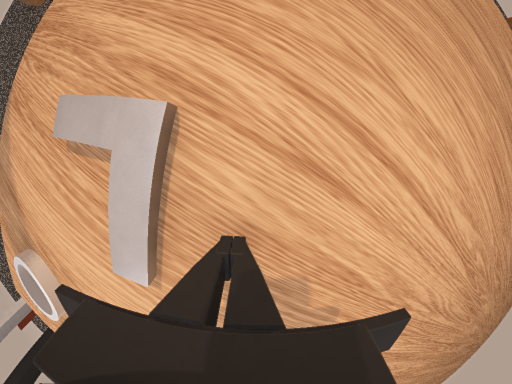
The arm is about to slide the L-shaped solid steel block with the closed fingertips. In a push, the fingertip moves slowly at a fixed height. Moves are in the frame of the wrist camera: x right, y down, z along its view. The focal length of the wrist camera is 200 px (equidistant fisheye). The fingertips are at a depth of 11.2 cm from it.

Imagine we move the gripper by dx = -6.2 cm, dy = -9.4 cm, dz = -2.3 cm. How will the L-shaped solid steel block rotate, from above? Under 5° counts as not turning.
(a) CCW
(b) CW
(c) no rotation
a

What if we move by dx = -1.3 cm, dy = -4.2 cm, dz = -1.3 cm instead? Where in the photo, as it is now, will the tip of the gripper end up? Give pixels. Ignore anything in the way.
(204, 174)

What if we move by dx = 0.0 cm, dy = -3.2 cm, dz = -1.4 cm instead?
(229, 194)
